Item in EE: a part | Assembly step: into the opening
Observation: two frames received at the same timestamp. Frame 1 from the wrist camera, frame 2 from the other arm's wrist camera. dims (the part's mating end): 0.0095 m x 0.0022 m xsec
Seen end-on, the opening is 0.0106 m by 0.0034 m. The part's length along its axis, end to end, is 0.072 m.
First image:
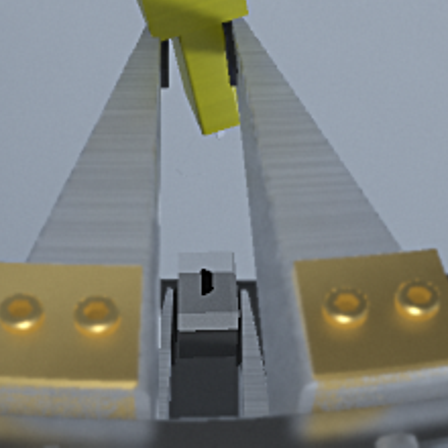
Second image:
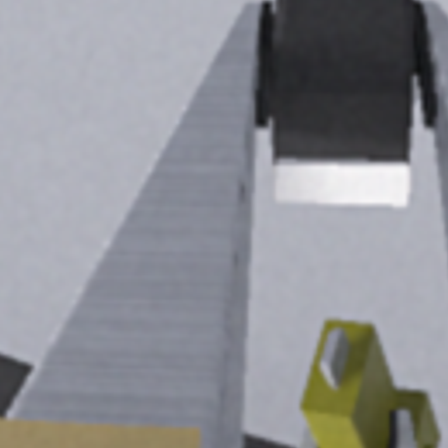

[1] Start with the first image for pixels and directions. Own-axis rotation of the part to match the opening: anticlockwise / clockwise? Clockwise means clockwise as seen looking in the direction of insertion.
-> clockwise
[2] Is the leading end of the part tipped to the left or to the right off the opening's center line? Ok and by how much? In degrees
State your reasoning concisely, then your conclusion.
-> Leading end at [217, 129]
30 mm back along its center line: [194, 27]
If it were straight, that would be at [219, 22]
The difference has a component of 25.4 px to the left
At about 4.51 px/mm, that's 25.4 / 4.51 = 5.6 mm
Its rear end leans asin(5.6 / 30) = 11° that way, so its leading end points to the right
So: right, 11°
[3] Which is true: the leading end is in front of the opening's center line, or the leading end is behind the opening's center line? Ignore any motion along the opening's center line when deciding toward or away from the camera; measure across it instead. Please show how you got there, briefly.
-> The first image: leading end at [217, 129], opening at [207, 281]
The second image: leading end at [330, 346], opening at [343, 129]
Let g be the gap along the axis, d the offset away from the first image's camera, and s the offset to the right in the first image
s ≈ 2.0 mm
In the first image it looks 37.0 mm out along the axis: 0.65 g + 0.76 d - 0.01 s = 37.0
In the second image it looks 38.1 mm out along the axis: 0.61 g - 0.8 d + 0.03 s = 38.1
Solving: g = 59.5 mm, d = -2.2 mm
So: in front
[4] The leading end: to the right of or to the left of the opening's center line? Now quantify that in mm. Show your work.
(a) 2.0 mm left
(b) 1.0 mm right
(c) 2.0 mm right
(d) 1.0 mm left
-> Leading end at [217, 129], opening at [207, 281]
Gap along the axis ≈ 59.6 mm
Pushed straight in, it lands at [213, 287]
Its miss has a component of 6.8 px to the right
Scale that way ≈ 3.43 px/mm
Offset = 6.8 / 3.43 = 2.0 mm
So: c
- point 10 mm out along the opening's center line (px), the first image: [207, 259]
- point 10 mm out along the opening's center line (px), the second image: [342, 171]
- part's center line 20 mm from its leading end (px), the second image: [350, 398]
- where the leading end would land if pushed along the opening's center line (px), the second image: [329, 144]
